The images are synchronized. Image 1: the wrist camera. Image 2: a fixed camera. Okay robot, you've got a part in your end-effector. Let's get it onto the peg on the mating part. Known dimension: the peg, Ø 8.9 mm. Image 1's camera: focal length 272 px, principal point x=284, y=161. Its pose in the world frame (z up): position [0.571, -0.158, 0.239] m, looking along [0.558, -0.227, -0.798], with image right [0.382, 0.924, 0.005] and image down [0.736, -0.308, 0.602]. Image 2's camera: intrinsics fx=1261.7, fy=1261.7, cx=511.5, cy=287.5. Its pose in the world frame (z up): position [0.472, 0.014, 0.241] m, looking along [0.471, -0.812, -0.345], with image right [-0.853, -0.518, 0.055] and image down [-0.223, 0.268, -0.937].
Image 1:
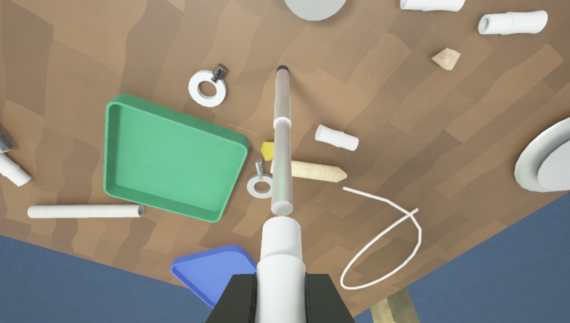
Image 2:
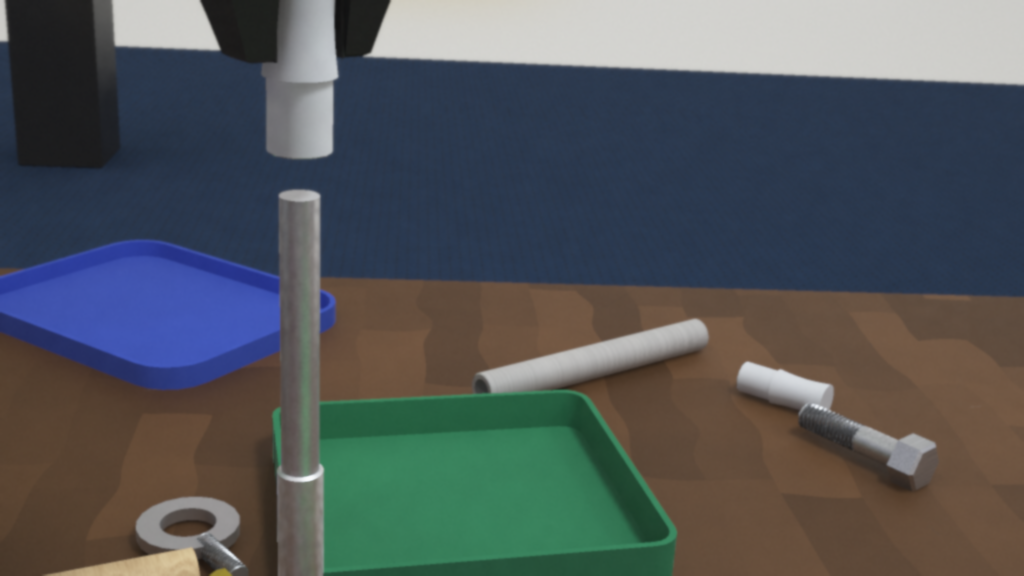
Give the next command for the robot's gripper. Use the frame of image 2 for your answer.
It's lined up and straight, so push it straight on.
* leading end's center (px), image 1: x=281, y=228
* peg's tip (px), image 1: x=282, y=208
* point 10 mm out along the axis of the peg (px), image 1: x=282, y=228
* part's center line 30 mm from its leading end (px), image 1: x=280, y=312
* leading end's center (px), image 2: x=299, y=151
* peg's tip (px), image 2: x=299, y=195
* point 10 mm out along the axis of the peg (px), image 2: x=299, y=150
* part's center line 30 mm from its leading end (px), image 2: x=299, y=9
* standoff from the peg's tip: 9.9 mm
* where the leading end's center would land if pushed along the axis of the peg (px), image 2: x=299, y=195
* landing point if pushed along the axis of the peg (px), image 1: x=281, y=208
